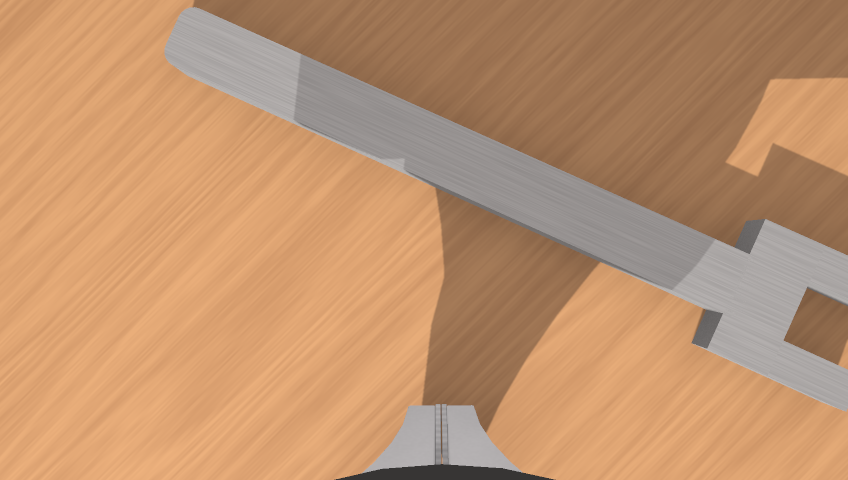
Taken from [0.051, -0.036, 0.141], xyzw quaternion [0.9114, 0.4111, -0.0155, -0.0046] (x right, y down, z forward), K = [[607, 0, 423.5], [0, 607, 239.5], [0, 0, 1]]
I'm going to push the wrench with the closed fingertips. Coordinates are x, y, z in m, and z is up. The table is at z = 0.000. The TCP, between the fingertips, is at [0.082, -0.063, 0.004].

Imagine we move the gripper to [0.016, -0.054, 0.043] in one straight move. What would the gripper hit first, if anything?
Nothing
